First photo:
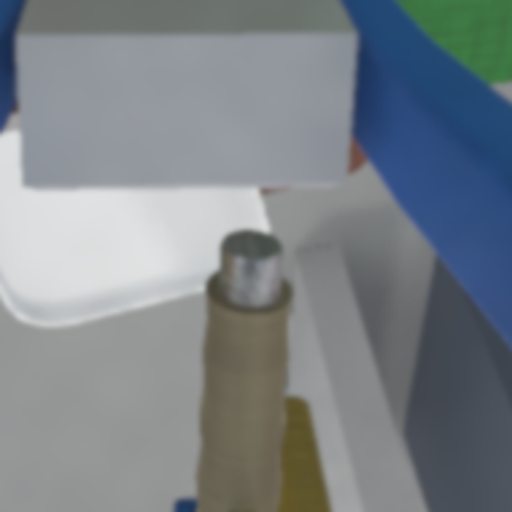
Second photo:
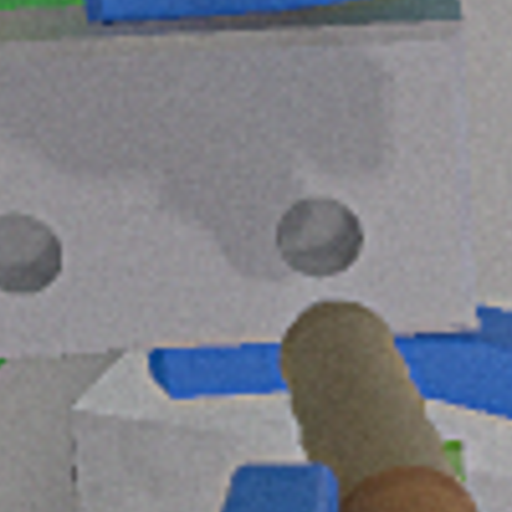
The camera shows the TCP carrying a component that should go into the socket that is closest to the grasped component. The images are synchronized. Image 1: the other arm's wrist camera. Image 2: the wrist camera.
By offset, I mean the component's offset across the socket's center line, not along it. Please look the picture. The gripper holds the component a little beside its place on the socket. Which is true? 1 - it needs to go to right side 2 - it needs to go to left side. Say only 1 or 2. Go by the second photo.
2

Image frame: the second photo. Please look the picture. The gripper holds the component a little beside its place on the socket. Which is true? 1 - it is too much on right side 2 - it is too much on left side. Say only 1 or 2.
1

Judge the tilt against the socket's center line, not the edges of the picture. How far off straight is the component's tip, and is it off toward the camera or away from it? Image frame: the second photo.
3°, away from the camera

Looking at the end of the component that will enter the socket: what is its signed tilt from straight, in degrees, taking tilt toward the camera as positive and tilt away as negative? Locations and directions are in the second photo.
-3°

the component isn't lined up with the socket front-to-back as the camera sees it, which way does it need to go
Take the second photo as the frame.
forward, toward the camera

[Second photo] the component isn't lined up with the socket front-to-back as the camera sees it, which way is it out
back, away from the camera

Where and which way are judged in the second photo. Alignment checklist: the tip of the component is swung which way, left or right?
left
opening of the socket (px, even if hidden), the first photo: [219, 118]
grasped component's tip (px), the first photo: [251, 244]
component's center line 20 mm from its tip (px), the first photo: [242, 413]
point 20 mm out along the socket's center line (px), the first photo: [215, 280]
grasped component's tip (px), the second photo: [330, 335]
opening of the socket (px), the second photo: [319, 237]
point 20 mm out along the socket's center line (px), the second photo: [312, 318]
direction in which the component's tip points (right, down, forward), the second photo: [-0.22, -0.37, 0.91]
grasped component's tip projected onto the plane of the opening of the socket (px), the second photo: [333, 276]
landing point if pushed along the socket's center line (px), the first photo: [256, 123]
